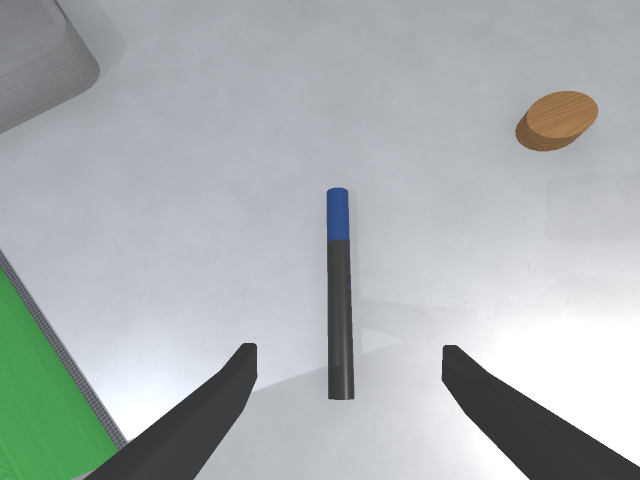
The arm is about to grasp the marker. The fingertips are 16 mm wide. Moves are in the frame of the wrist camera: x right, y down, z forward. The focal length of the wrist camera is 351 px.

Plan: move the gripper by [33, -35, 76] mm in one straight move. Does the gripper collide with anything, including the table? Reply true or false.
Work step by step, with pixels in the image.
Path of the gripper's tip: [349, 362] to [391, 265]
Height above the table: 88 mm to 28 mm
Nothing is in the way.
Answer: false
